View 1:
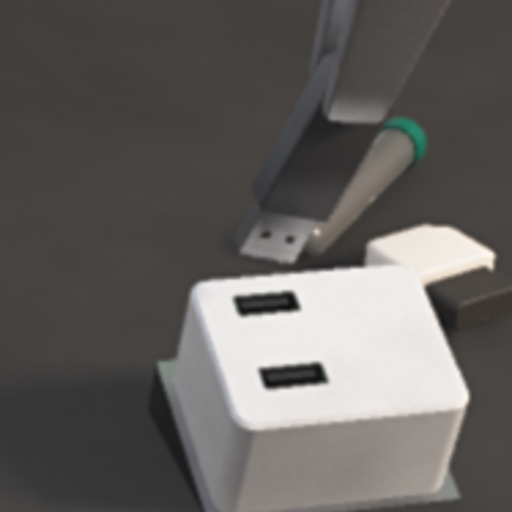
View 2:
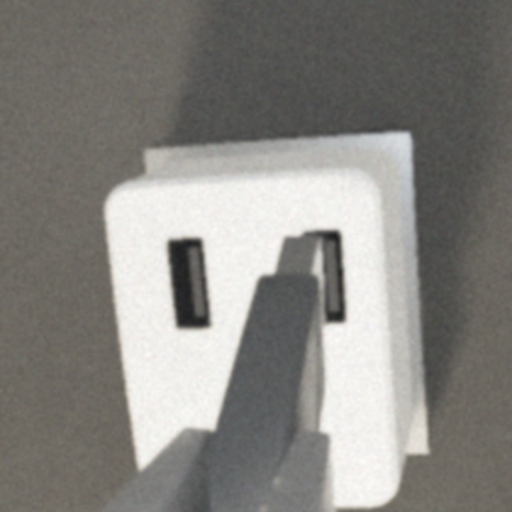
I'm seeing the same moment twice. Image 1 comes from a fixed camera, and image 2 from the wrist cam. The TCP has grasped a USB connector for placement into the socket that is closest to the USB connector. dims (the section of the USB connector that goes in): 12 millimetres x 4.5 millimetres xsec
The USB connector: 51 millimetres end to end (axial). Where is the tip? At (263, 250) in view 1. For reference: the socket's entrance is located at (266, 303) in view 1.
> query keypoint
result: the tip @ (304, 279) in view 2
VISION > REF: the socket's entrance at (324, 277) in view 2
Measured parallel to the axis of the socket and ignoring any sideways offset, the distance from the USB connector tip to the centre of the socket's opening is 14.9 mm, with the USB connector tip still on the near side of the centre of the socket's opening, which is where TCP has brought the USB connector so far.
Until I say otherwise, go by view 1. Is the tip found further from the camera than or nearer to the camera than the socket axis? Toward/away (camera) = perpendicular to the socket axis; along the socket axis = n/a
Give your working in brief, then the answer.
View 1: tip at (263, 250), socket at (266, 303)
View 2: tip at (304, 279), socket at (324, 277)
Let g be the gap along the axis, d the offset away from view 1's camera, and s the offset to the right in view 1
s ≈ -3.0 mm
In view 1 it looks 9.7 mm out along the axis: 0.7 g + 0.71 d = 9.7
In view 2 it looks -1.8 mm across the axis (right is positive): 0.97 d + 0.25 s = -1.8
Solving: g = 15.0 mm, d = -1.1 mm
Answer: Nearer

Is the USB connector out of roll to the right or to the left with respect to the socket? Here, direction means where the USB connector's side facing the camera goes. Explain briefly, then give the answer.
Across its tip, its midline runs from (235, 245) to (290, 256)
Matched to the socket, that would run from (236, 246) to (290, 254)
So it's rolled about 4° to the left
Answer: Left

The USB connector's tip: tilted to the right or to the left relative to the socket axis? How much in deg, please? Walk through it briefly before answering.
Tip at (263, 250)
30 mm back along its center line: (329, 135)
If it were straight, that would be at (289, 137)
The difference has a component of 38.3 px to the right
At about 5.34 px/mm, that's 38.3 / 5.34 = 7.2 mm
Its rear end leans asin(7.2 / 30) = 14° that way, so its tip points to the left
Answer: 14 degrees left

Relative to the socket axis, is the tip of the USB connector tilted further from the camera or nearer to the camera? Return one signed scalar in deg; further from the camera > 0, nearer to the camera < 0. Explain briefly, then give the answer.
If it were straight, the USB connector would be seen about 46° from end-on
It's seen about 56° from end-on
Its rear end leans 56 - 46 = 10° further from the camera, so its tip points nearer to the camera
Answer: -10
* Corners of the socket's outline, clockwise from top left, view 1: (232, 296), (293, 291), (301, 310), (239, 316)
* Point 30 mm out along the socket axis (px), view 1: (292, 194)
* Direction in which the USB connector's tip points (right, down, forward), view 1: [-0.40, 0.79, 0.46]
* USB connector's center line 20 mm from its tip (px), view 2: (284, 373)
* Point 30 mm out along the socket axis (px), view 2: (279, 339)
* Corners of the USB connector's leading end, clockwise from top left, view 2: (282, 234), (320, 234), (325, 322), (289, 322)
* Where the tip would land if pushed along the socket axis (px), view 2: (324, 254)
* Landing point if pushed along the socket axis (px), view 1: (251, 304)

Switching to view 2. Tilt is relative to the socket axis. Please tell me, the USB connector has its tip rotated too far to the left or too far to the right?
Too far to the left.

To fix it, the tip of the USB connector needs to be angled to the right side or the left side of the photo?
It needs to be angled to the right side.
